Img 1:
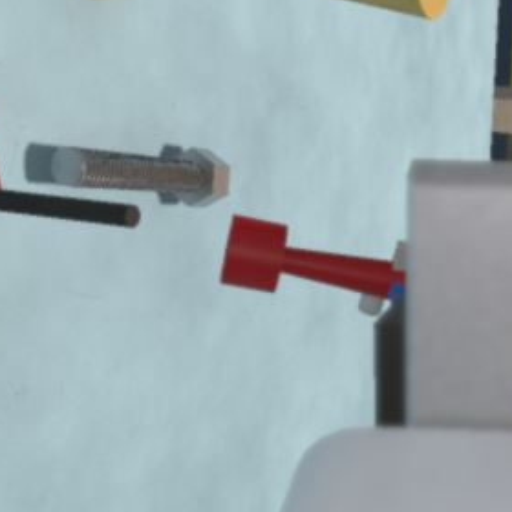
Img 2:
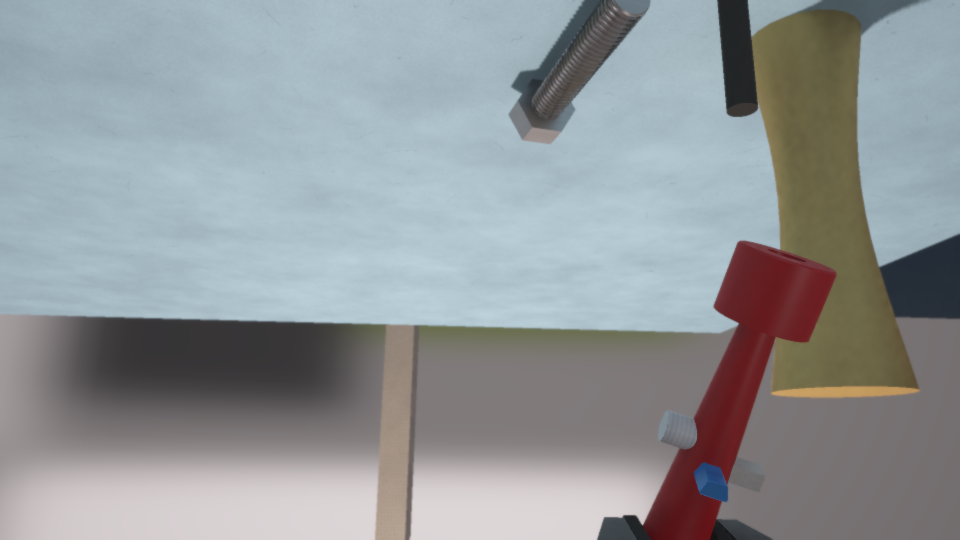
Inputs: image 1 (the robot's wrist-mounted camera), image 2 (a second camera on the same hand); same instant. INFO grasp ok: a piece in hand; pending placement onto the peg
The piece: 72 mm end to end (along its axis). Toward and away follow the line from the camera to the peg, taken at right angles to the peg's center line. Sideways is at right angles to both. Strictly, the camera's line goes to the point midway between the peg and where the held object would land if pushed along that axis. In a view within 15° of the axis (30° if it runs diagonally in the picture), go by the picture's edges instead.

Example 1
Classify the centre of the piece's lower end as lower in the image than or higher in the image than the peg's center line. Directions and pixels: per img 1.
lower
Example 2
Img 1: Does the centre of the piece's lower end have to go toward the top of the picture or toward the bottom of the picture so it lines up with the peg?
up
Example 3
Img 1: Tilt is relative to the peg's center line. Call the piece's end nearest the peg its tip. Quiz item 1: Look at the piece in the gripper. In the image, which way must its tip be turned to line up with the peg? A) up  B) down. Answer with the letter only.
B
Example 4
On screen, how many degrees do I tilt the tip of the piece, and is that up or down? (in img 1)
4°, down
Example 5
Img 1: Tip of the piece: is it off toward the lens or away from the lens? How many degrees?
Toward the lens, 32°
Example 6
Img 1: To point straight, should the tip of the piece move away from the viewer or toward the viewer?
away
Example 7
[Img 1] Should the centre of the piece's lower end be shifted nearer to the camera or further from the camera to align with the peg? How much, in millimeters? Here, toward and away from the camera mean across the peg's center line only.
10 mm further
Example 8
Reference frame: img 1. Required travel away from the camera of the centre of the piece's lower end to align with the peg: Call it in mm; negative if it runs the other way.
10
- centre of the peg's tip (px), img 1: (133, 216)
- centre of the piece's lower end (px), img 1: (226, 248)
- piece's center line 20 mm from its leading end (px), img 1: (329, 268)
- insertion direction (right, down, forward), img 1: [-0.96, -0.13, 0.24]
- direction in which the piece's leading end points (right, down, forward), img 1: [-0.93, -0.18, -0.31]
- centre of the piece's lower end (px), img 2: (786, 255)
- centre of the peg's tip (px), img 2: (742, 110)
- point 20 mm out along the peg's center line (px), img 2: (752, 222)
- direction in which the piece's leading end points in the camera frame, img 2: [0.27, -0.93, -0.23]
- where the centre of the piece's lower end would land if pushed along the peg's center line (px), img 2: (768, 74)
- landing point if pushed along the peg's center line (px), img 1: (97, 232)
